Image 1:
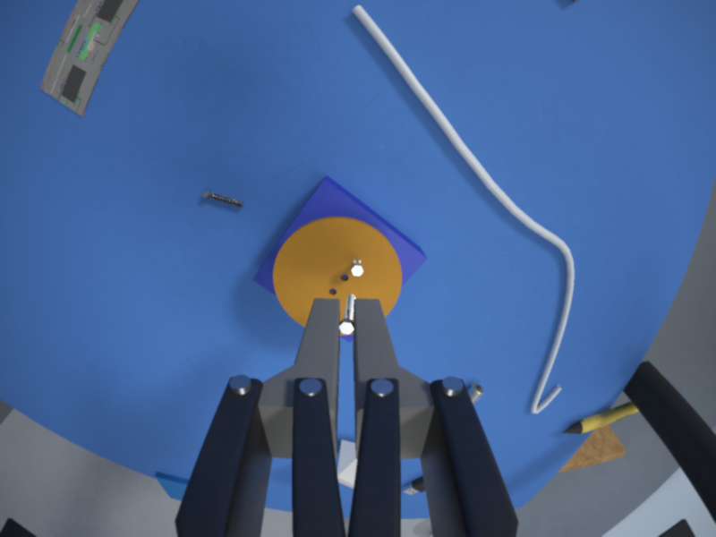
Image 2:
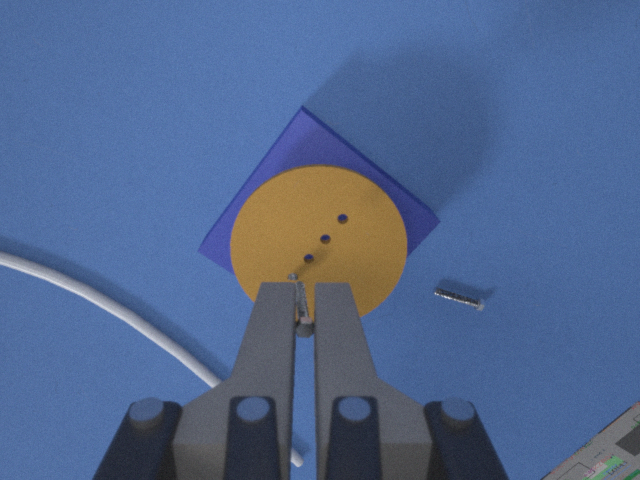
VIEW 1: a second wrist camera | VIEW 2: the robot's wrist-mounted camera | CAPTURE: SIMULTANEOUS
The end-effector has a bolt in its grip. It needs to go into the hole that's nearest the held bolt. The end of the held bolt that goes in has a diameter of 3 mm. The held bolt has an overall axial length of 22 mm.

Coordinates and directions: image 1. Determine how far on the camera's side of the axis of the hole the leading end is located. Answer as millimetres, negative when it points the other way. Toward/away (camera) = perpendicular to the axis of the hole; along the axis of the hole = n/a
-0.2

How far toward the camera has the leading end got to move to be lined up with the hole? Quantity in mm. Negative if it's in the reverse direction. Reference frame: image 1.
0.2

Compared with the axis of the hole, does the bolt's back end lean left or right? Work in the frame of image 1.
left

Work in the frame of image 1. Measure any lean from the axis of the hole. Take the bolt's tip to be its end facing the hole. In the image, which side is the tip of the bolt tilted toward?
Right
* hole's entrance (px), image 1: (344, 277)
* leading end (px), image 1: (351, 297)
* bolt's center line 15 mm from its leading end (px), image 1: (348, 317)
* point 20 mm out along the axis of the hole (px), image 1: (344, 300)
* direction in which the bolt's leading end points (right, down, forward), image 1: [0.06, -0.38, 0.92]
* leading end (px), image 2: (299, 285)
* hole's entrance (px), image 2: (308, 258)
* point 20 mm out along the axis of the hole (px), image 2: (309, 290)
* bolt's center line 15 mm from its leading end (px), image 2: (303, 314)
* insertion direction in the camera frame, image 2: [-0.03, -0.40, 0.92]
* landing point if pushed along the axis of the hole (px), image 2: (300, 258)
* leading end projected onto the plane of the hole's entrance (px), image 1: (351, 278)

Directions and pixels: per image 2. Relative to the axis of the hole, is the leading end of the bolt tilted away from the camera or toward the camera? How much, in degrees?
toward, 1°

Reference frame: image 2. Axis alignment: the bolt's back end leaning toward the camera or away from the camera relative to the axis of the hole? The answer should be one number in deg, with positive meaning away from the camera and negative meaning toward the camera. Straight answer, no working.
1
